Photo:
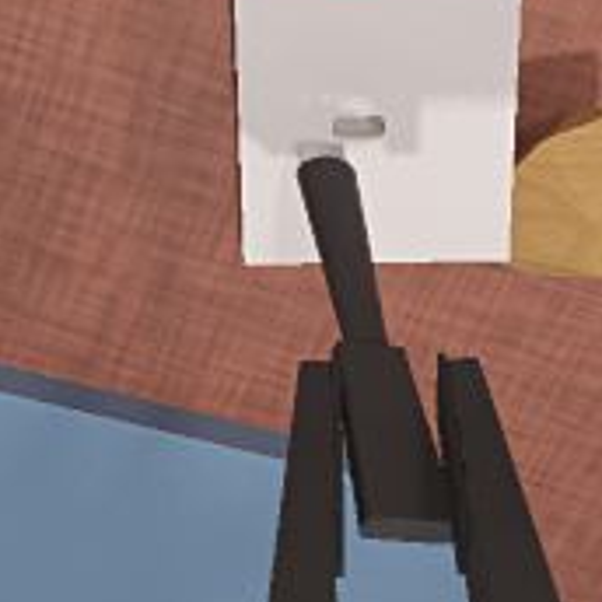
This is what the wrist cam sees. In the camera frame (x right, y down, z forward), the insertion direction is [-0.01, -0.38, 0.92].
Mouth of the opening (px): [358, 127]
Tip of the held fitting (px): [320, 148]
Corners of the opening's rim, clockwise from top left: [333, 116], [384, 116], [384, 137], [333, 138]
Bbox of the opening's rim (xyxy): [333, 116, 384, 138]
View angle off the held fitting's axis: 38°
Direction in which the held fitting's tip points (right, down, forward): [-0.15, -0.55, 0.82]
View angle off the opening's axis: 25°
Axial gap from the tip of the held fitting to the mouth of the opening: 2.6 mm
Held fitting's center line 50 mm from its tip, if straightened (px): [323, 356]
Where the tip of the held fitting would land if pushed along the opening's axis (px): [320, 140]
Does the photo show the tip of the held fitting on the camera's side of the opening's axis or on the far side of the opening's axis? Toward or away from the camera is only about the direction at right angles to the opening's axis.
Far side
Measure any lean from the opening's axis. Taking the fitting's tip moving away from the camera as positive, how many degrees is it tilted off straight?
-12°
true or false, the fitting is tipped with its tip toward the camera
true
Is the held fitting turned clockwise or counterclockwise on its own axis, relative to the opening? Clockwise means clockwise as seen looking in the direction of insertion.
Clockwise
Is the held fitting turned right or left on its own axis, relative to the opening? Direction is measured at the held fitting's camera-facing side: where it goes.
Right
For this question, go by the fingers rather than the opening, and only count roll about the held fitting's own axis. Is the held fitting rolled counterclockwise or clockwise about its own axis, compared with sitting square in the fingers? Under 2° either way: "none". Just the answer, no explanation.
Clockwise
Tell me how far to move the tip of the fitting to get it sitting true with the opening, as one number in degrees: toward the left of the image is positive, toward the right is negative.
-7°
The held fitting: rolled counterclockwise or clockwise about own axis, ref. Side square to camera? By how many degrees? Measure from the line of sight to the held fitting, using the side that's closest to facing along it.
Clockwise, 28°
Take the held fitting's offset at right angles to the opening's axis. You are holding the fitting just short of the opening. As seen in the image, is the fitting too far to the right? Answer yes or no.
No
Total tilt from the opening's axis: 14°
